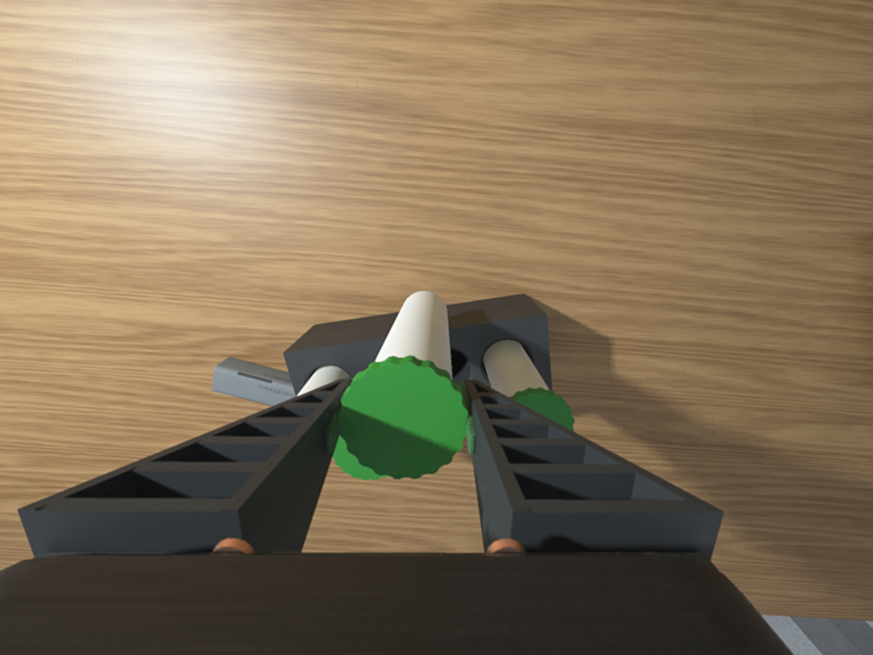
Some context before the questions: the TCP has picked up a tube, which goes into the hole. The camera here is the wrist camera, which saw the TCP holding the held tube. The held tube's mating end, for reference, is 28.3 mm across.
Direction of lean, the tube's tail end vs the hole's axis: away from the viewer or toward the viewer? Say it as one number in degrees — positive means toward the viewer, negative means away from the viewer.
2
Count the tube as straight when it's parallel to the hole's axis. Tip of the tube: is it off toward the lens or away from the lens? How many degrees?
Away from the lens, 2°
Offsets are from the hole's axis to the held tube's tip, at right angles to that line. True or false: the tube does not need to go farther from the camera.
False
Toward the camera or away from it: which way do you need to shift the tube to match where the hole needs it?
Away
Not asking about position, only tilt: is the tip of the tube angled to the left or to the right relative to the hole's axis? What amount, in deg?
Right, 1°
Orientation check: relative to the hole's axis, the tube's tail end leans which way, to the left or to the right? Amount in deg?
Left, 1°
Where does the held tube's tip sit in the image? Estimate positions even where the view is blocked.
(424, 313)
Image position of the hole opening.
(447, 372)
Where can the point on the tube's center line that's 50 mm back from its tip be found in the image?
(420, 335)
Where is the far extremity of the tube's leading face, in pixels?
(424, 332)
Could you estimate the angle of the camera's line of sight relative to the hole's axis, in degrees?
24°
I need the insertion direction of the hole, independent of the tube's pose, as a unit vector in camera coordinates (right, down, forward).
[0.00, -0.30, 0.96]
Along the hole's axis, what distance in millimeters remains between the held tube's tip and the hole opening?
0.7 mm
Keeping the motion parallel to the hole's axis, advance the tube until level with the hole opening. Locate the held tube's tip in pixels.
(424, 312)
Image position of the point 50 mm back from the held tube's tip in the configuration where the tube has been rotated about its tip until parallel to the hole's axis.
(421, 339)
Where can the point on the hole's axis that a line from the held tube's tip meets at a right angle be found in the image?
(447, 372)
